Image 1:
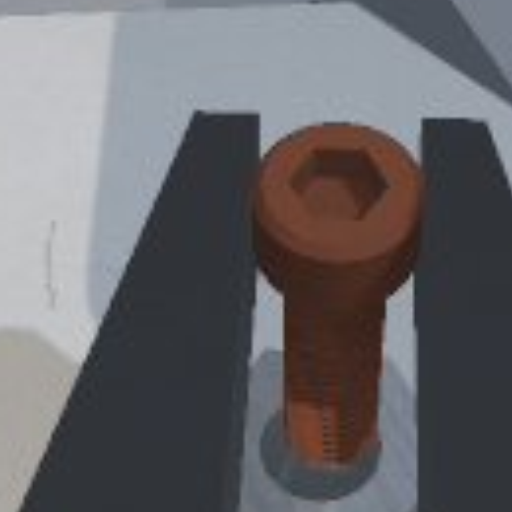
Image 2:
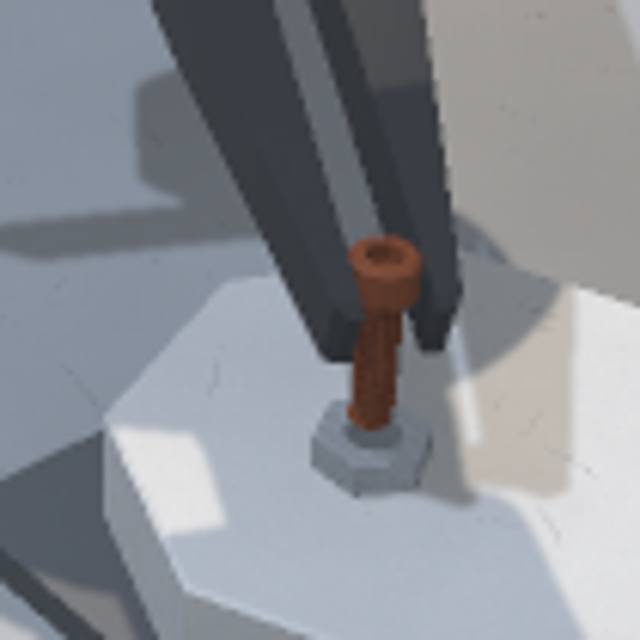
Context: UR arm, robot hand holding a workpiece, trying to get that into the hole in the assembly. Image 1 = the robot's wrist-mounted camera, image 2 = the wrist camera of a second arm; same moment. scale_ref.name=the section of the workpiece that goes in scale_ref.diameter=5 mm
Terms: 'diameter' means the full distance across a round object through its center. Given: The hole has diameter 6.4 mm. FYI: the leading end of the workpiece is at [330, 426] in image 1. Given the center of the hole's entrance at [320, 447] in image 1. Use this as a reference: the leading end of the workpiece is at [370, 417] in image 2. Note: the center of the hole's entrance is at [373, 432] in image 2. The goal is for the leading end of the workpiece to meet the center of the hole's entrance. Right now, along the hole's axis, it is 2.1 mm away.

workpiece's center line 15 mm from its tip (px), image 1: [335, 261]
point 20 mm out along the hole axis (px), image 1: [325, 224]
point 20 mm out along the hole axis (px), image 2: [388, 278]
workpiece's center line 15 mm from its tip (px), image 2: [381, 302]
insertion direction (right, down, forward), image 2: [-0.01, 0.65, 0.76]
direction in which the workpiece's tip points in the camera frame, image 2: [-0.01, 0.65, 0.76]
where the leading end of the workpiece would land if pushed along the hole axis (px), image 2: [369, 433]
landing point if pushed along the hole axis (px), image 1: [330, 446]
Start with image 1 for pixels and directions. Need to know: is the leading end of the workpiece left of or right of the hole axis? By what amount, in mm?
0.5 mm right
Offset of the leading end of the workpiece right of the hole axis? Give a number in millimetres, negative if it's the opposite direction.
0.5
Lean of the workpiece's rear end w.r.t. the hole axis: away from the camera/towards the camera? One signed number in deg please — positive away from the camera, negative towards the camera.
0
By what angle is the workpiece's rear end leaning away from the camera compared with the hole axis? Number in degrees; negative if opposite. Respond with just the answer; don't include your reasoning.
0
